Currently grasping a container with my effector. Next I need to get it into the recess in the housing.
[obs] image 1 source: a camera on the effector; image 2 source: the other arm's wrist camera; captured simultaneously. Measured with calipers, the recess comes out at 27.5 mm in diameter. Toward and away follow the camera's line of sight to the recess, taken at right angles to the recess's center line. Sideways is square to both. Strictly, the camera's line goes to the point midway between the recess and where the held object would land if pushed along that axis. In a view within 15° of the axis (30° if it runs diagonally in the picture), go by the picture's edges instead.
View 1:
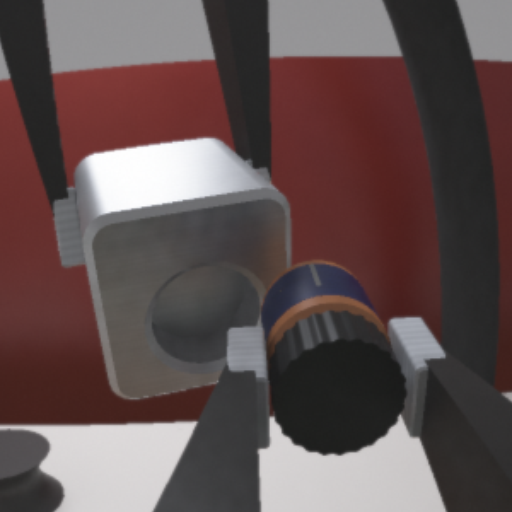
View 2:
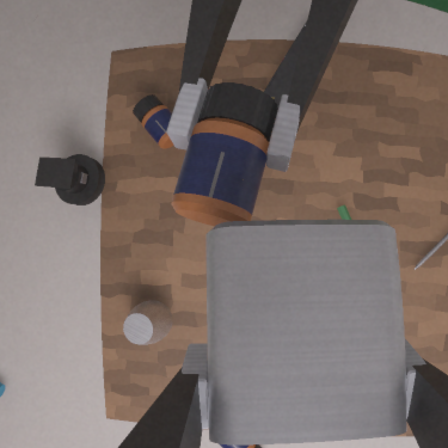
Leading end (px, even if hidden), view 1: (313, 308)
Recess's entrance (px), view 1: (209, 320)
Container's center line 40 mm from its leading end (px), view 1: (339, 396)
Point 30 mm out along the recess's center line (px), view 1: (246, 395)
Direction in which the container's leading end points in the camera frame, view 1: [0.06, -0.32, 0.94]
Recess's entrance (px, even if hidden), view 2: (285, 251)
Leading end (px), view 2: (208, 220)
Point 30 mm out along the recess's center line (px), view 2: (279, 163)
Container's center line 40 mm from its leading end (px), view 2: (241, 104)
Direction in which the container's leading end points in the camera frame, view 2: [-0.26, 0.97, 0.04]
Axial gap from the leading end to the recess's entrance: 9.6 mm
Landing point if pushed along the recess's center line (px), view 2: (209, 250)
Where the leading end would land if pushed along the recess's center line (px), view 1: (298, 289)
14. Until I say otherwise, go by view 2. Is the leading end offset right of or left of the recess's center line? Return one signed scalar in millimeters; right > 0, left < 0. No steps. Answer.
-23.1
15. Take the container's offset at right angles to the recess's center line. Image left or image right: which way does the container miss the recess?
Image left
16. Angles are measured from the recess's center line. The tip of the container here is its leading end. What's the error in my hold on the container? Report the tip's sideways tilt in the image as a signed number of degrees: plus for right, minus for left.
-16.5°
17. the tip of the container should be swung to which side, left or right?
right
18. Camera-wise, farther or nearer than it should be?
Nearer
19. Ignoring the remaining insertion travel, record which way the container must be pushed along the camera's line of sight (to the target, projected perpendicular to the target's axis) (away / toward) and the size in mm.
Away, 3.9 mm
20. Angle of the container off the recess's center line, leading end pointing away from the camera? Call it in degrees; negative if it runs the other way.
9.2
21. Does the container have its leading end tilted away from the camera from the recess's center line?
Yes
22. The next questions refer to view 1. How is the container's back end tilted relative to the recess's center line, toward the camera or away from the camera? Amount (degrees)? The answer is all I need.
Toward, 15.5 degrees
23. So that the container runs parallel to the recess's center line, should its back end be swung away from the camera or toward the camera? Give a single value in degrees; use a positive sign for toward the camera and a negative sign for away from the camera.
-15.5
